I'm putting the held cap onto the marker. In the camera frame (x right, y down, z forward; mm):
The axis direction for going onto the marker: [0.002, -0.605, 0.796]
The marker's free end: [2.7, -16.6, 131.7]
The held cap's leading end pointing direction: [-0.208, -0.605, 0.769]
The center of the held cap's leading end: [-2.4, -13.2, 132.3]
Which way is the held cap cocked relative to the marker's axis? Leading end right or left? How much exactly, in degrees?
left, 12°
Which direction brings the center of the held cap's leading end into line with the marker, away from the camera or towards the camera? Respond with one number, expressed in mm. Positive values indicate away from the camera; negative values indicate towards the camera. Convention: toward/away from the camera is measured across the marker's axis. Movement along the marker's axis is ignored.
-3.2
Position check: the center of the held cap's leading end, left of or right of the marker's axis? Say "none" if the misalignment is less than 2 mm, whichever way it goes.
left
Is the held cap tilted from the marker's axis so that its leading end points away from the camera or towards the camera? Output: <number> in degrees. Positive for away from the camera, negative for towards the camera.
-1
